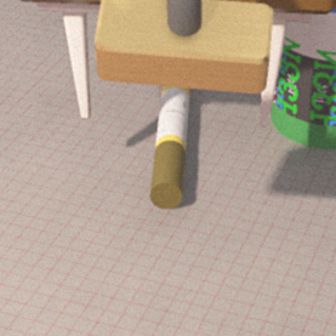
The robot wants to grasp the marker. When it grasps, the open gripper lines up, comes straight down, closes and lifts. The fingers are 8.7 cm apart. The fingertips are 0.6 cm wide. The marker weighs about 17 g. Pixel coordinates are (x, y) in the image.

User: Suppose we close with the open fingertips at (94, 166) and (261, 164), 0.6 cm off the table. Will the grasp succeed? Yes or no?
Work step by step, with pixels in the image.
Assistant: Way in: clear.
The fingers overlap it by 1.0 cm from their tips.
Width at the pads: 1.5 cm
Once gripped, the pads press on it head-on.
Weight: about 17 g
Center of mass: (172, 123), 3.8 cm horizontally from the middle of where it's gripped
The pads can hold that.
Answer: Yes
